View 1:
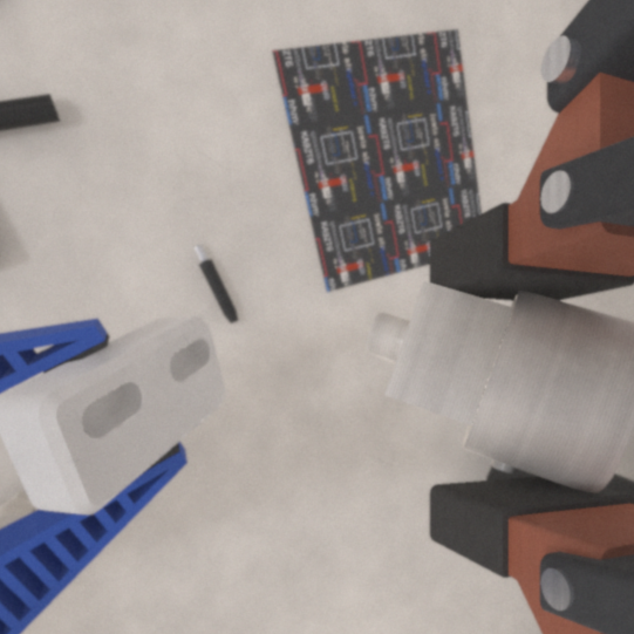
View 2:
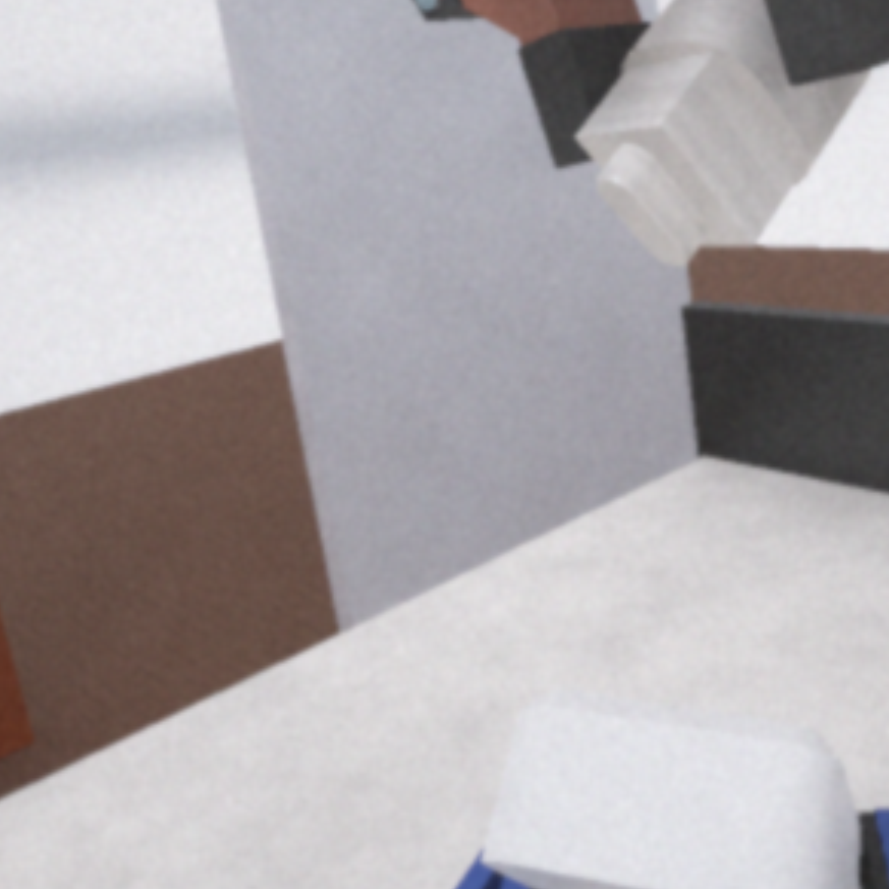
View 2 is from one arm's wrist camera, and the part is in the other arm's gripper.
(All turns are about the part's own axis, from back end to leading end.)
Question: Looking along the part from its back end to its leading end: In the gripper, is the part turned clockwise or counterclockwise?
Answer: clockwise
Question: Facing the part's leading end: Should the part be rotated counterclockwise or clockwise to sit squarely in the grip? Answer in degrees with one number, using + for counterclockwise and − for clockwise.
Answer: -2
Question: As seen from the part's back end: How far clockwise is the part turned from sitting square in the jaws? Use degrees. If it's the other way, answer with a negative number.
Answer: 2
